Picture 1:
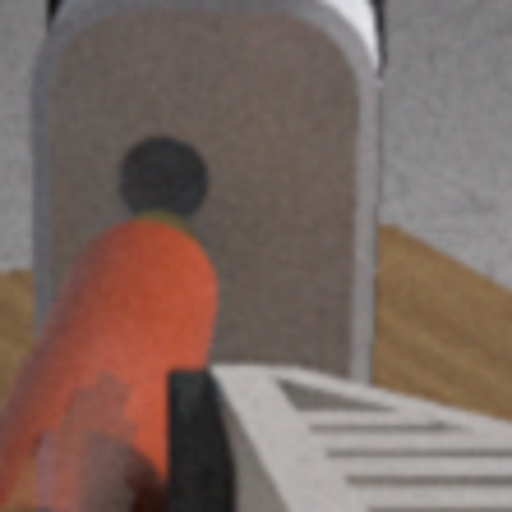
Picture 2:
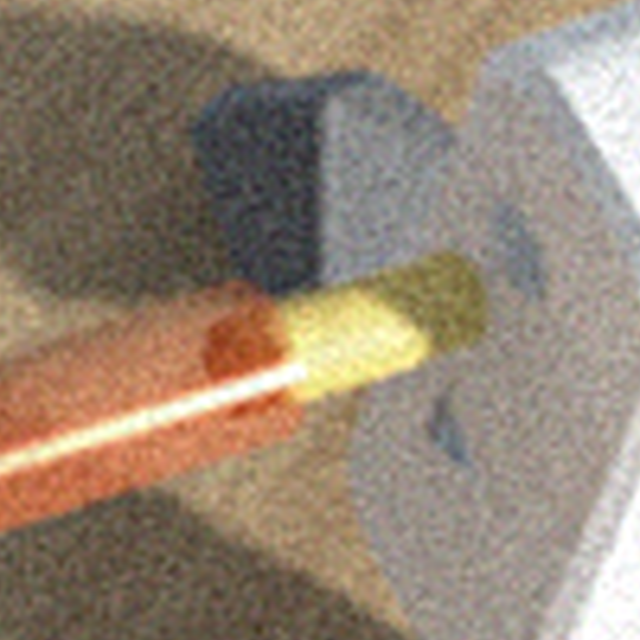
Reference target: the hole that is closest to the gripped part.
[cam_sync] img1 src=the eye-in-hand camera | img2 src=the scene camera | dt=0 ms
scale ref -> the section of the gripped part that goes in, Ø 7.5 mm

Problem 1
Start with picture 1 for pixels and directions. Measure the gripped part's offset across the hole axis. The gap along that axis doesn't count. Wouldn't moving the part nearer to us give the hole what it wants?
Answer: Yes
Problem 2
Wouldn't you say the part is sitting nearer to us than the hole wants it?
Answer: No
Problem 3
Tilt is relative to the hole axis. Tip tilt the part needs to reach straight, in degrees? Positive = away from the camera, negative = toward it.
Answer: -6°
